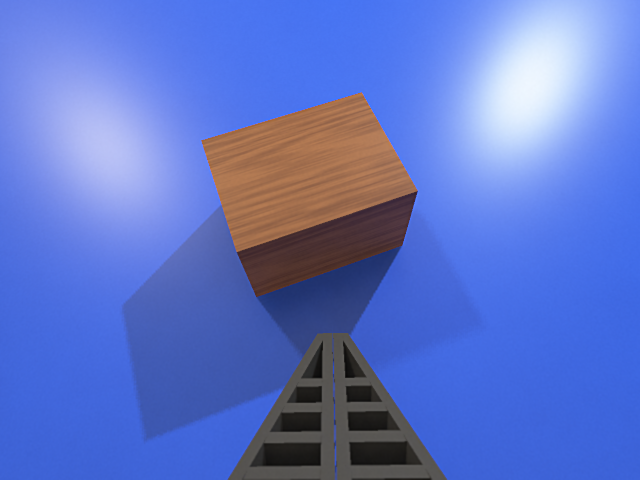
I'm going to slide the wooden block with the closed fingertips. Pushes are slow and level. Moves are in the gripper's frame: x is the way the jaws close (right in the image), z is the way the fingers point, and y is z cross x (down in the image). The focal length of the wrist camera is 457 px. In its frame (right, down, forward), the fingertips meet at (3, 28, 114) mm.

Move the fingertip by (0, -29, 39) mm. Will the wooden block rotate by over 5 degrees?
Yes.
